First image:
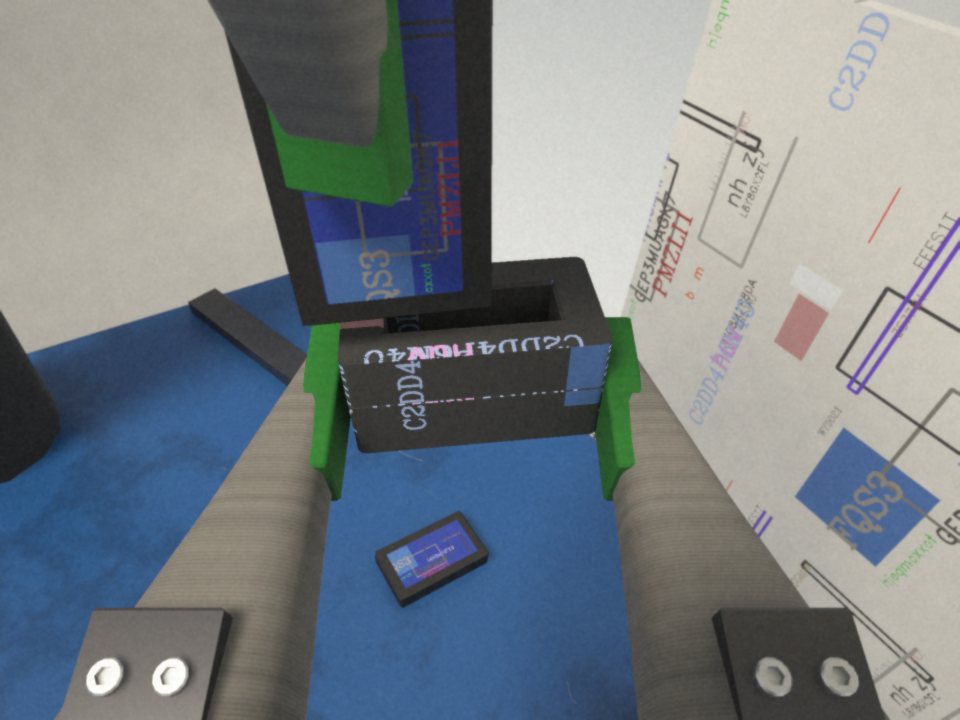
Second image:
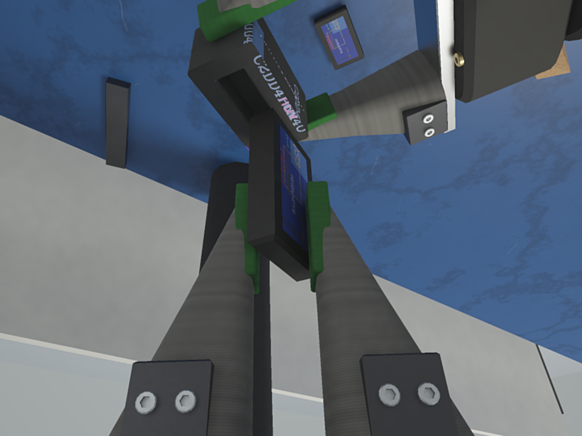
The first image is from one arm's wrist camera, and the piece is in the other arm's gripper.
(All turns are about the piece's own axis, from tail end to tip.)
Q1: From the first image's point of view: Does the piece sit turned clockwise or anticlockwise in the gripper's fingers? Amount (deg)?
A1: Anticlockwise, 27 degrees
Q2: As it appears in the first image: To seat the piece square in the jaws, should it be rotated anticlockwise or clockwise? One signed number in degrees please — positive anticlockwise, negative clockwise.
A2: -27
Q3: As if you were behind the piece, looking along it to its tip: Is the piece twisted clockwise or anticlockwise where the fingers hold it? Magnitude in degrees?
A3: Anticlockwise, 27 degrees
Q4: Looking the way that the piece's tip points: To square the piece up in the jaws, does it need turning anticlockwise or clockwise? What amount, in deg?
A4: Clockwise, 27 degrees
